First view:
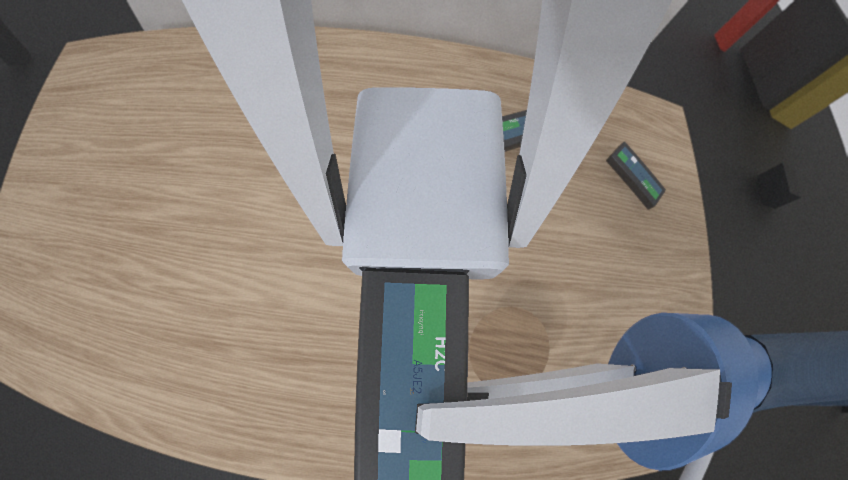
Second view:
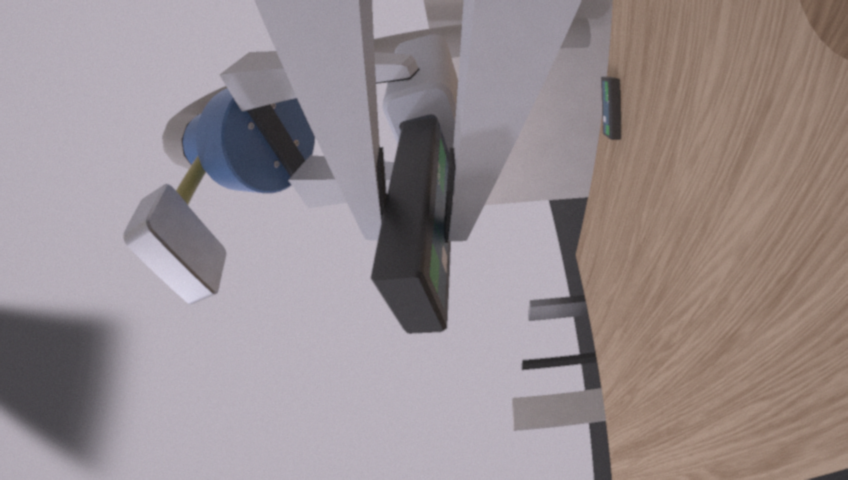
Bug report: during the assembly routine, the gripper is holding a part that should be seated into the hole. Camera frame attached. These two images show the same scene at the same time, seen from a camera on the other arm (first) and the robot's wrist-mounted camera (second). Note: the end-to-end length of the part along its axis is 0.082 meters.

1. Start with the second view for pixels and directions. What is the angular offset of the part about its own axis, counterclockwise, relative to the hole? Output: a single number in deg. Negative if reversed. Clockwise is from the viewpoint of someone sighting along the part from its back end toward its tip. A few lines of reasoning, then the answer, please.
Across its tip, its midline runs from (414, 154) to (443, 149)
Matched to the hole, that would run from (415, 154) to (442, 149)
So it's rolled about 2° clockwise
Final answer: -2
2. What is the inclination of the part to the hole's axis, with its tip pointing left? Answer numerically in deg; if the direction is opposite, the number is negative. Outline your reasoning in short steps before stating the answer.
Tip at (428, 151)
50 mm back along its center line: (419, 233)
If it were straight, that would be at (427, 231)
The difference has a component of 7.7 px left
At about 2.75 px/mm, that's 7.7 / 2.75 = 2.8 mm
Its back end leans asin(2.8 / 50) = 3° that way, so its tip points right
Final answer: -3
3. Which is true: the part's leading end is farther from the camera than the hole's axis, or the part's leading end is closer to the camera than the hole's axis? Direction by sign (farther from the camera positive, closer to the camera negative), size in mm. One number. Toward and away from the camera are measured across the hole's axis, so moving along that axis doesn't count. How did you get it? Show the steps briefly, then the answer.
The second view: tip at (428, 151), hole at (428, 151)
The first view: tip at (415, 274), hole at (414, 272)
Let g be the gap along the axis, d the offset away from the second view's camera, and s the offset to the right in the second view
s ≈ 0.0 mm
In the second view it looks 0.1 mm out along the axis: 0.58 g + 0.82 d = 0.1
In the first view it looks 0.7 mm out along the axis: 0.99 g - 0.04 d + 0.15 s = 0.7
Solving: g = 0.7 mm, d = -0.4 mm
Final answer: -0.4
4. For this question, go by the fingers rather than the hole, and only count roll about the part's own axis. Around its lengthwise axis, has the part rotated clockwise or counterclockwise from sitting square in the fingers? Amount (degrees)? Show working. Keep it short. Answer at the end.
Across its tip, its midline runs from (414, 154) to (443, 149)
Square in the fingers, that would run from (414, 151) to (443, 152)
So it's rolled about 16° counterclockwise
Final answer: 16° counterclockwise
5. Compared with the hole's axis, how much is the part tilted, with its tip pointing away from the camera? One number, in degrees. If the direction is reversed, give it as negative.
-1
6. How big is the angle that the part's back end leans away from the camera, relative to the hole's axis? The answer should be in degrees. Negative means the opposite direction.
1
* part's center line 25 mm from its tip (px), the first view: (412, 344)
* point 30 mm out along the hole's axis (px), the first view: (412, 357)
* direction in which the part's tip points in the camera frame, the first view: [0.03, -0.96, 0.29]
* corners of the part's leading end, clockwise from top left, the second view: (404, 124), (434, 118), (450, 177), (424, 181)
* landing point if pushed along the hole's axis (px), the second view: (428, 150)
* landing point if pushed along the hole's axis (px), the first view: (415, 272)
